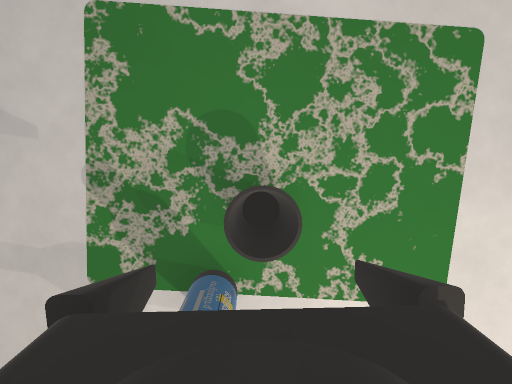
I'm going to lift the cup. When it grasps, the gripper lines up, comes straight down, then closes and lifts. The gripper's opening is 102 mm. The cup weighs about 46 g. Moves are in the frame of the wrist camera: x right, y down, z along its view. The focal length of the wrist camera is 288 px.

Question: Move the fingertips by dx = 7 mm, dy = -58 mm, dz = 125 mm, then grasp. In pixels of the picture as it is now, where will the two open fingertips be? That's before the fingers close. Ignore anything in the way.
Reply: [209, 175] and [317, 172]

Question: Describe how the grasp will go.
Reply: A finger catches its edge, and pushes it aside.
